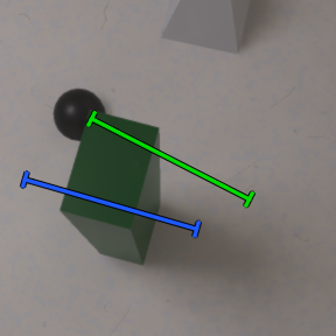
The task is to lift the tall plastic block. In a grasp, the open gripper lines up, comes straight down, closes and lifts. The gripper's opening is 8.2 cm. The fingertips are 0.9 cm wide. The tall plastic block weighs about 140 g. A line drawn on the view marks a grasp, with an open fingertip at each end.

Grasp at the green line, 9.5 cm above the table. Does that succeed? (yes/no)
no
